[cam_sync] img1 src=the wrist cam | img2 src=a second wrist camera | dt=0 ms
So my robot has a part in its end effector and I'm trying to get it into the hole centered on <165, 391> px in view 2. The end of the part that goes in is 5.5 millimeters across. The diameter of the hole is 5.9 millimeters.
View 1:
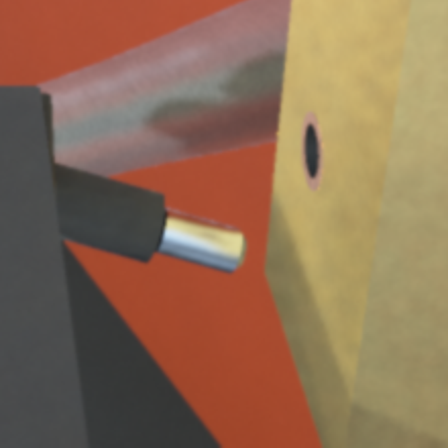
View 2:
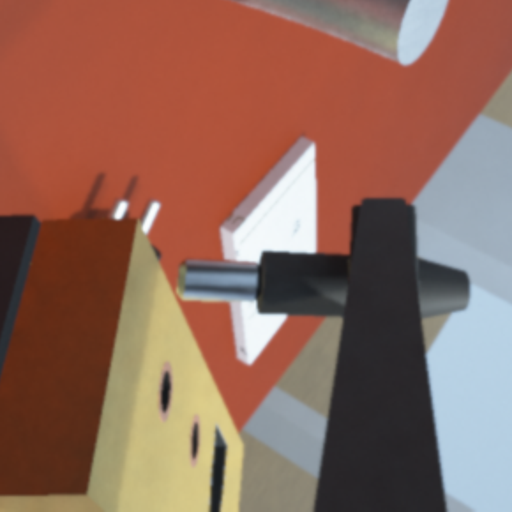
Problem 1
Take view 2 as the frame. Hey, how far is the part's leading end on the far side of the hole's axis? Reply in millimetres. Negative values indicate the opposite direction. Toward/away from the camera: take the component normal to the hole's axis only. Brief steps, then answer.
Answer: View 2: tip at (178, 278), hole at (165, 391)
View 1: tip at (240, 253), hole at (311, 150)
Let g be the gap along the axis, d the offset away from view 2's camera, and s the offset downward in view 2
s ≈ -15.1 mm
In view 2 it looks 0.8 mm out along the axis: 0.97 g + 0.24 d + 0.01 s = 0.8
In view 1 it looks 12.4 mm across the axis (down is positive): -0.99 d + 0.15 s = 12.4
Solving: g = 4.6 mm, d = -14.8 mm
Answer: -14.8

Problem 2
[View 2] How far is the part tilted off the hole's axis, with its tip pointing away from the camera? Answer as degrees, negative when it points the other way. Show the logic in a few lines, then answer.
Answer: If it were straight, the part would be seen about 77° from end-on
It's seen about 92° from end-on
Its rear end leans 92 - 77 = 15° away from the camera, so its tip points toward the camera
Answer: -15

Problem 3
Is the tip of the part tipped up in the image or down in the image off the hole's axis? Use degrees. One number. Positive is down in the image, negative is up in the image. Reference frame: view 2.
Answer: -2
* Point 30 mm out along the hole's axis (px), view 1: (32, 147)
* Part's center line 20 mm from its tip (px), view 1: (83, 207)
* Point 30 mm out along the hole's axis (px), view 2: (371, 388)
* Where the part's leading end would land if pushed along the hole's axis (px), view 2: (143, 279)
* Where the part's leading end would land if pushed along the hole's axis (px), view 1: (278, 253)

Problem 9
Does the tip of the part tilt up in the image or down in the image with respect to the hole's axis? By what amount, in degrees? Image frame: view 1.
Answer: Down, 15 degrees
